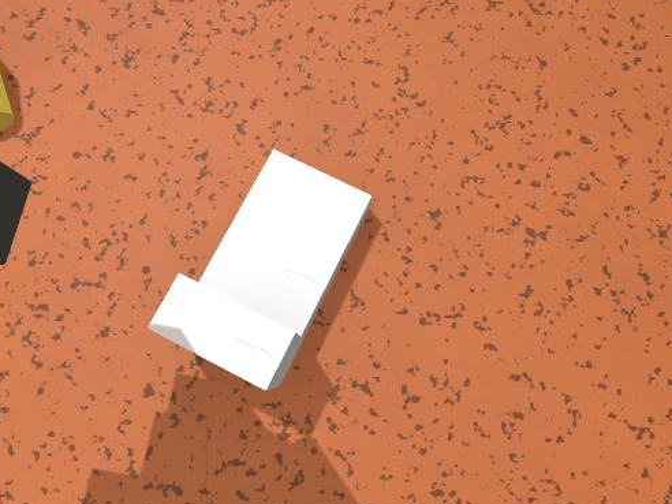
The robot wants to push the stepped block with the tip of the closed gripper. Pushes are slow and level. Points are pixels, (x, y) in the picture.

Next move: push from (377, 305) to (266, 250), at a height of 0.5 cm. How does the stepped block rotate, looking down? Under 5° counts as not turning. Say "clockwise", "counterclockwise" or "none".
counterclockwise
